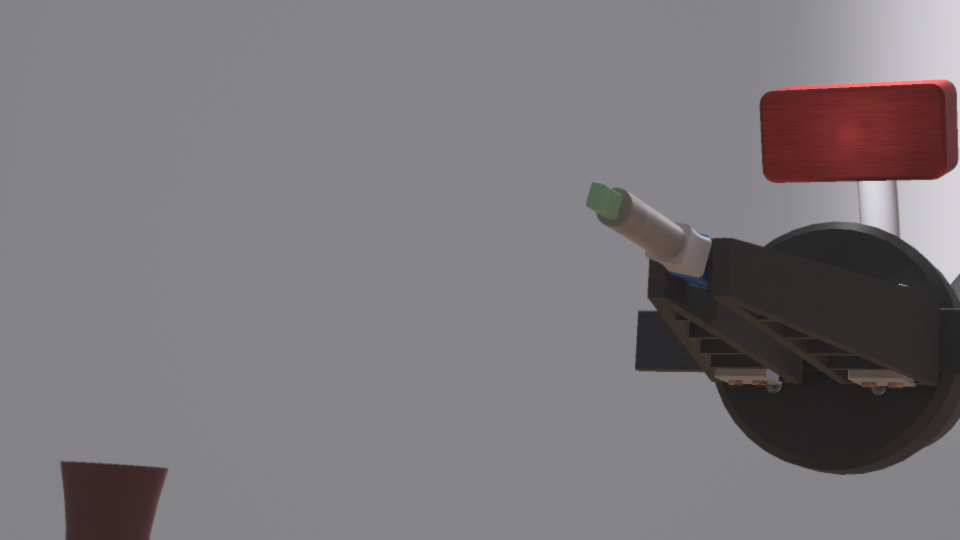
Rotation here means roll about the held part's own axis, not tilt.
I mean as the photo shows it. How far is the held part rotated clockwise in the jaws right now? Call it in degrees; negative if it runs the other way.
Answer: 13
